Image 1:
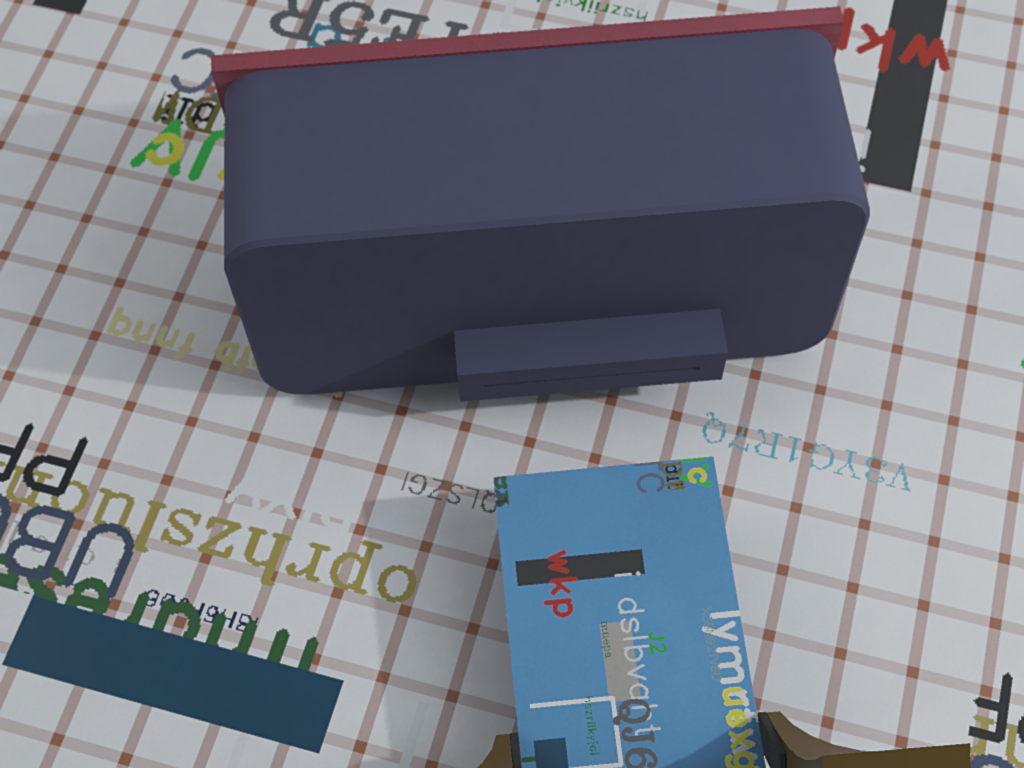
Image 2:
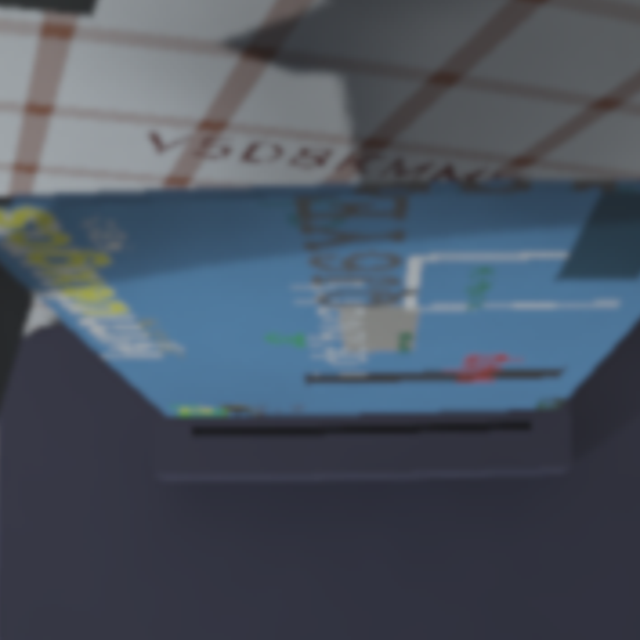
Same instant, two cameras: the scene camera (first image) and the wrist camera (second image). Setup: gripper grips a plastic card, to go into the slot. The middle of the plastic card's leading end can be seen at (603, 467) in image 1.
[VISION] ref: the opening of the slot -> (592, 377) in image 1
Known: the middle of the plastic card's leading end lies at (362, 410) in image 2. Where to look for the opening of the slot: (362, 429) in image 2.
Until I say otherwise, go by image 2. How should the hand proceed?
It's lined up and straight, so slide it straight in.
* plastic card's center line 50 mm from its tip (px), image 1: (630, 667)
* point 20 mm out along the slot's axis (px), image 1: (601, 448)
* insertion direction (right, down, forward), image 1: [-0.09, -0.88, 0.47]
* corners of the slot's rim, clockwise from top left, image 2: (197, 427), (526, 421), (526, 430), (197, 436)
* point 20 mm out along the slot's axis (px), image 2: (362, 413)
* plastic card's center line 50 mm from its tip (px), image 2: (355, 323)
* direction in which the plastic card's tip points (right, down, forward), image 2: [0.04, 0.26, 0.97]
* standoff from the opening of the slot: 25.0 mm
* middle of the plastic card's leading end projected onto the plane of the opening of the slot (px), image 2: (362, 430)
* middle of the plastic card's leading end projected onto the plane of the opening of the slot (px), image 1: (592, 377)
